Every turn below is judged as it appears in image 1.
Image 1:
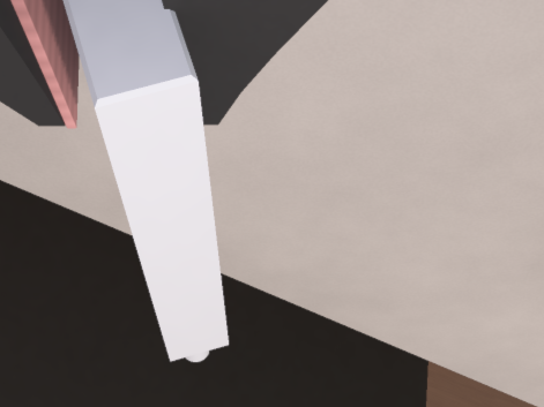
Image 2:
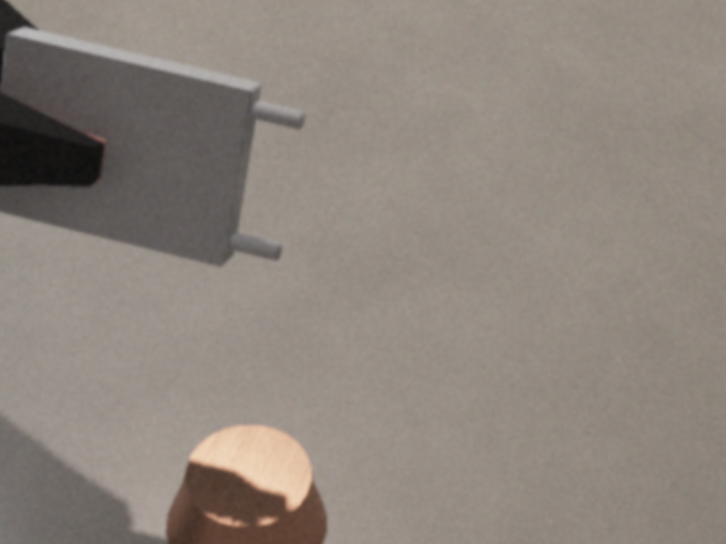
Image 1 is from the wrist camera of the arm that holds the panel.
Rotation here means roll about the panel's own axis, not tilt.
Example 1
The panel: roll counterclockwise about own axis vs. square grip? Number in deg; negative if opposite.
16.7
